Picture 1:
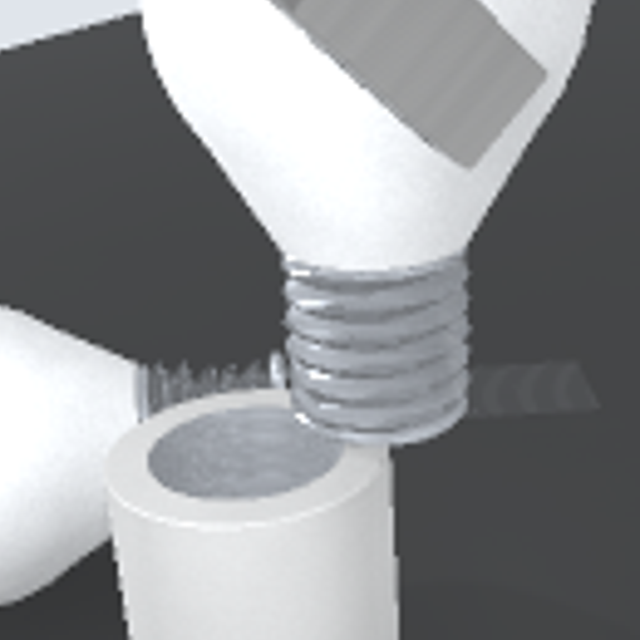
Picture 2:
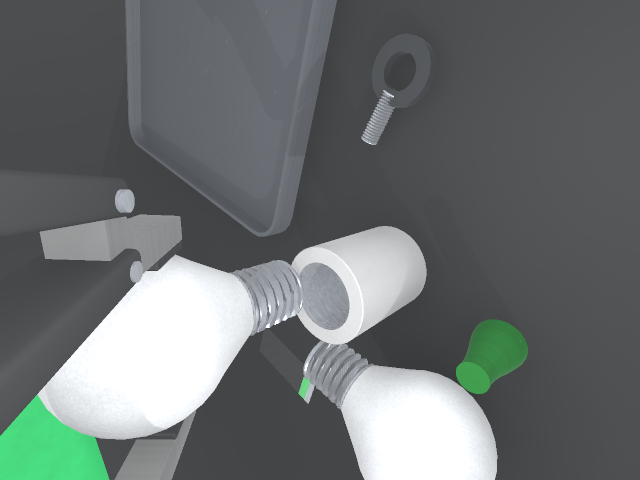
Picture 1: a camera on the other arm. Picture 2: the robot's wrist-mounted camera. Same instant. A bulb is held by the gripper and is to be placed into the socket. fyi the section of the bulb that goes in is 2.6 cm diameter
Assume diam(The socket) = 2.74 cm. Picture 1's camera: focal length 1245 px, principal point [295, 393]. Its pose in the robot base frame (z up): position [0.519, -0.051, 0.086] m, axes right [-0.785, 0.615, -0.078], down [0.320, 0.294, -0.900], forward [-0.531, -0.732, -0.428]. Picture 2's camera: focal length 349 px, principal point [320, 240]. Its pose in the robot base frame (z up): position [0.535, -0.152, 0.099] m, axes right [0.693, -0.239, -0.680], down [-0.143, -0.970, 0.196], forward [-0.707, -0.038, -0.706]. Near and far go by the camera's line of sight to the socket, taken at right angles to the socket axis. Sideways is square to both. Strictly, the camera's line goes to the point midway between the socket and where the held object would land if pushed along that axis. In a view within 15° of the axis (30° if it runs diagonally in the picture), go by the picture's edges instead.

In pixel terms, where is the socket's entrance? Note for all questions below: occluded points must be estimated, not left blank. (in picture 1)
[245, 450]
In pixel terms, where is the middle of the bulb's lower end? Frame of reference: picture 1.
[379, 406]
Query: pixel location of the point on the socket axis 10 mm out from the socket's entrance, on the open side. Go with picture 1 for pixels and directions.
[238, 385]
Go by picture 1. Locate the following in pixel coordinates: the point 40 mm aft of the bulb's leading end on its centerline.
[369, 133]
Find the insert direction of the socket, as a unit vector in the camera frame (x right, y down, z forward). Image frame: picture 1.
[0.08, 0.90, 0.43]
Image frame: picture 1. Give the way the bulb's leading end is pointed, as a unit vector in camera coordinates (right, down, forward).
[0.06, 0.89, 0.45]
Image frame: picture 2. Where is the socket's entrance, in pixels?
[321, 296]
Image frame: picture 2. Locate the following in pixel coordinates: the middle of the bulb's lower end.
[284, 288]
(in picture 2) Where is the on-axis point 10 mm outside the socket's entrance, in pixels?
[303, 304]
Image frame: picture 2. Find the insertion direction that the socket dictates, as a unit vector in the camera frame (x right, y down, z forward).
[0.68, -0.20, 0.71]
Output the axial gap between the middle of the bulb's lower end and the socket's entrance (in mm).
0.7 mm
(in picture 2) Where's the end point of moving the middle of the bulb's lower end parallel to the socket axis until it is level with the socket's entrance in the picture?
[286, 287]
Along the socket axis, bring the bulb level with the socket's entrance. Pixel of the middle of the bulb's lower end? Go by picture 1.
[379, 411]
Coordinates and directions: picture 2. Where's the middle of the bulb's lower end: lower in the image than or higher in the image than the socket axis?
higher
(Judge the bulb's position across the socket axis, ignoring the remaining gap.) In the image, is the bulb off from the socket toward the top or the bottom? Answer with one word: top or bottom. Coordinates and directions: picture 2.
top
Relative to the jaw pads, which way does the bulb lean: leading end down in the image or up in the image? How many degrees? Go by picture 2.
down, 1 degree
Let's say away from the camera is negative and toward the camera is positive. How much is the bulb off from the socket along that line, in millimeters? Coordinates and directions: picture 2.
-19.2 mm
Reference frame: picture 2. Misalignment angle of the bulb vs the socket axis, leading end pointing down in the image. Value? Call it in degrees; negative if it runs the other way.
1
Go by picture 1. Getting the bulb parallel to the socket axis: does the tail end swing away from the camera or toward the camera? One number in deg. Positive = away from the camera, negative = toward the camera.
1
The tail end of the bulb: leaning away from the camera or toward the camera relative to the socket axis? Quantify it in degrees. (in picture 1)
toward, 1 degree
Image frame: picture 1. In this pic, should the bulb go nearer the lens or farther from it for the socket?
Nearer
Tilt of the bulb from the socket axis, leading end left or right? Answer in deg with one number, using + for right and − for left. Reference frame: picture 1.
-1
